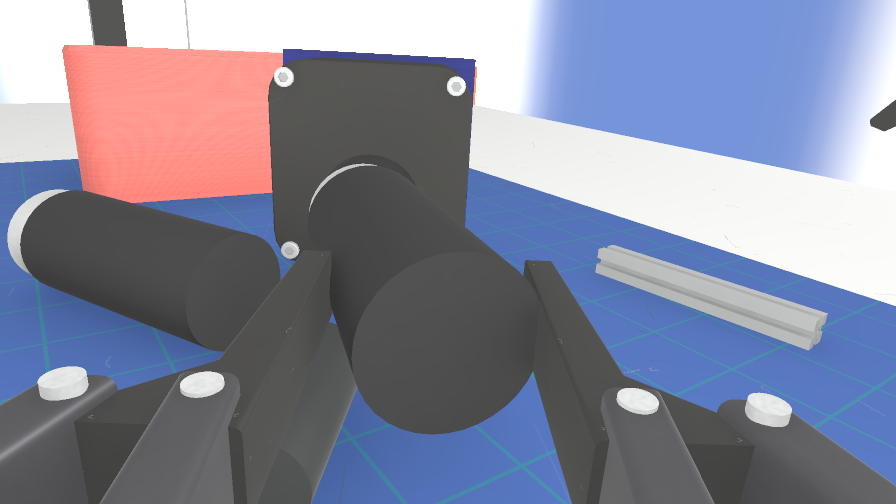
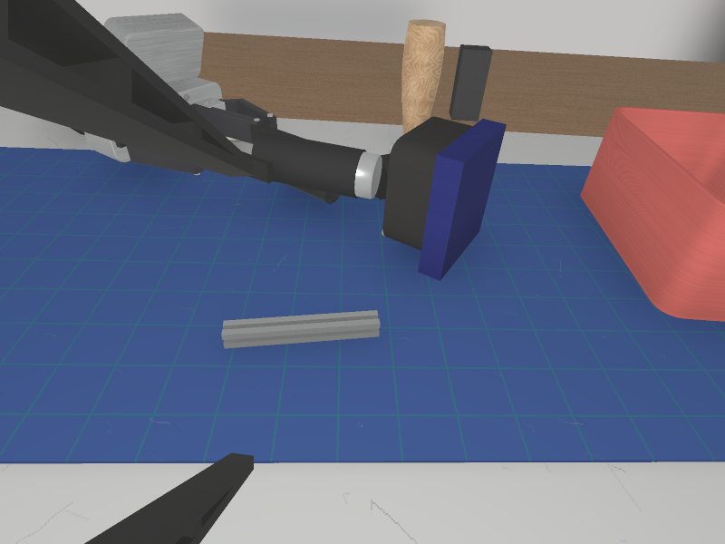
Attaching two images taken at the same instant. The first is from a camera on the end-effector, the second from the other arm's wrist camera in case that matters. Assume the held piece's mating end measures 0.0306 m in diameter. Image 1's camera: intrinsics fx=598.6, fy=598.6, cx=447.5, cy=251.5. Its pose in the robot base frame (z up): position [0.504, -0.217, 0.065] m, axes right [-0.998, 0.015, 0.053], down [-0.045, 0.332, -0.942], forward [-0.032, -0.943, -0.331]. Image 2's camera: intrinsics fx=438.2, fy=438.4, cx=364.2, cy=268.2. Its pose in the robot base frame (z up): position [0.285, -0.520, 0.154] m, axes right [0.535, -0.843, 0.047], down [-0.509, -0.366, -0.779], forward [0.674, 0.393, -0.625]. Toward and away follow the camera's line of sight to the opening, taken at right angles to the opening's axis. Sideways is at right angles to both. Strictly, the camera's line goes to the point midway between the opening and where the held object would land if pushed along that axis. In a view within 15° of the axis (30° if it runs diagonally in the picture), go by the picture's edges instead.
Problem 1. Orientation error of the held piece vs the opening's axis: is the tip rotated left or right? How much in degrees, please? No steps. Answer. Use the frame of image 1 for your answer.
Left, 15°
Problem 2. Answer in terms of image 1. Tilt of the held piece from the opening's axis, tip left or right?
Left
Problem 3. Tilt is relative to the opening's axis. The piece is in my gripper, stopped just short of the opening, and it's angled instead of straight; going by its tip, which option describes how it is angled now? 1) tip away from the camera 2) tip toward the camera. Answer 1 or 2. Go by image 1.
1
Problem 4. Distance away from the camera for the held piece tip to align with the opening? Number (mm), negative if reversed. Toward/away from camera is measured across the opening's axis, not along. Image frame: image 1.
3.3
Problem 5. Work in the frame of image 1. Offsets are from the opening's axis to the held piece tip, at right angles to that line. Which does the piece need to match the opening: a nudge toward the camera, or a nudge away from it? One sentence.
It needs a nudge away from the camera.
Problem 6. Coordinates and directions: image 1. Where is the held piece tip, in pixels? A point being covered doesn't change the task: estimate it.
(361, 214)
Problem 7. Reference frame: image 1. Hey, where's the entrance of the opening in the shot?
(370, 204)
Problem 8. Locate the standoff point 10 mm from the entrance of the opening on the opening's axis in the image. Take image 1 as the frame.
(366, 212)
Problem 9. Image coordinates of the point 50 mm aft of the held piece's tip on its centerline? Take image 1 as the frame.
(401, 273)
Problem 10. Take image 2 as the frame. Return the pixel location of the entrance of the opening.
(407, 192)
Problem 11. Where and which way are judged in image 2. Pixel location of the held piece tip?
(376, 177)
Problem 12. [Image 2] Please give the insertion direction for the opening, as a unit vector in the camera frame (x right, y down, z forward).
[0.84, 0.37, -0.39]
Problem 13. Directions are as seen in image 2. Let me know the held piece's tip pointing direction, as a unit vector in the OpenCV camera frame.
[0.96, 0.22, -0.17]
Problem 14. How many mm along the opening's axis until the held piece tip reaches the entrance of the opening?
24.6 mm
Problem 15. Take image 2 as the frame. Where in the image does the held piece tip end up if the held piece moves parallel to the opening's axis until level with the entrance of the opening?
(408, 187)
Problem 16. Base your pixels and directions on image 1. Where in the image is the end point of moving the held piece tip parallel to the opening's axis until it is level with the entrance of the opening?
(370, 194)
